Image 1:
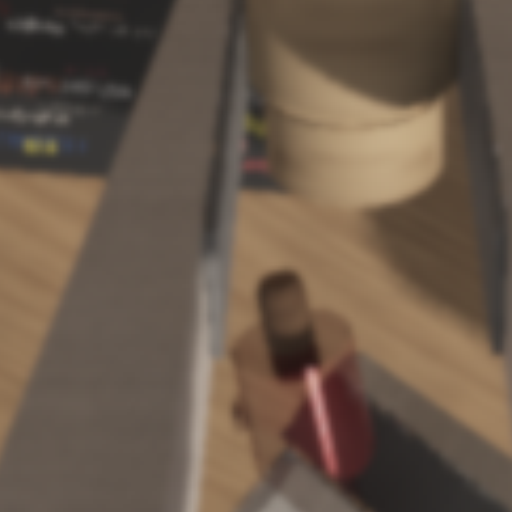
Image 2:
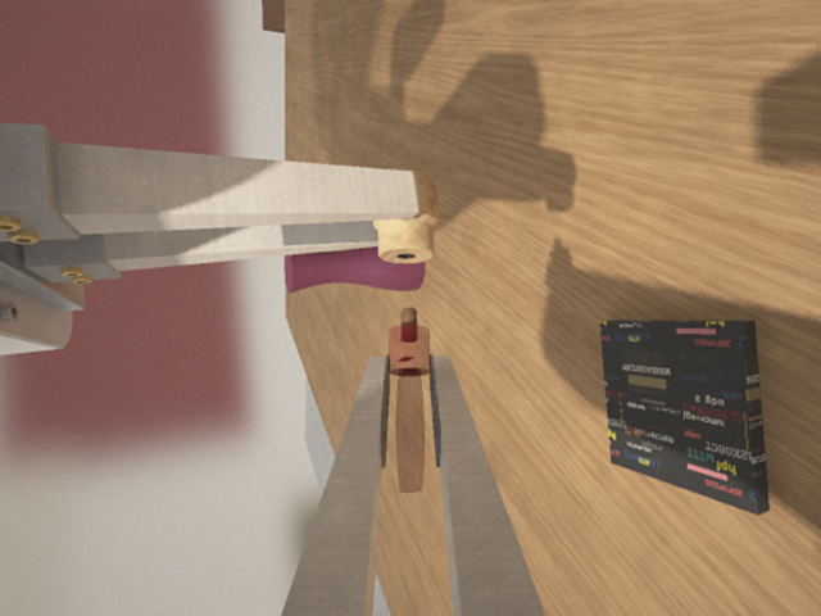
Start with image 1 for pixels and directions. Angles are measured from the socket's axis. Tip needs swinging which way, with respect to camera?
Toward the camera.

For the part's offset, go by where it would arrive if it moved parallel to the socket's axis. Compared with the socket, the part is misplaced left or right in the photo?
Left

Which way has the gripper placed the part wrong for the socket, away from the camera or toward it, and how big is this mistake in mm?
Away from the camera, 4 mm.

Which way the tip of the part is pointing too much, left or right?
It points too much to the left.

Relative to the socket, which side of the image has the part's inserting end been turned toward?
Left
